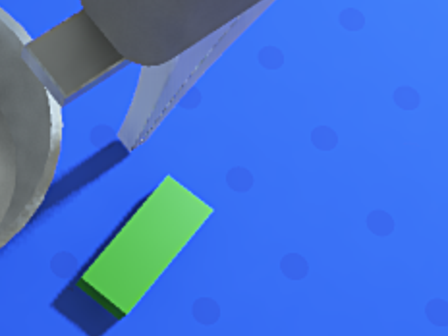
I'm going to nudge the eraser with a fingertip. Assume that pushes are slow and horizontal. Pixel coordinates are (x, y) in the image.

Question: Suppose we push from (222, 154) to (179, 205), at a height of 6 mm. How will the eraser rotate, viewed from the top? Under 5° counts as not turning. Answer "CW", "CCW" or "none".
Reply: none
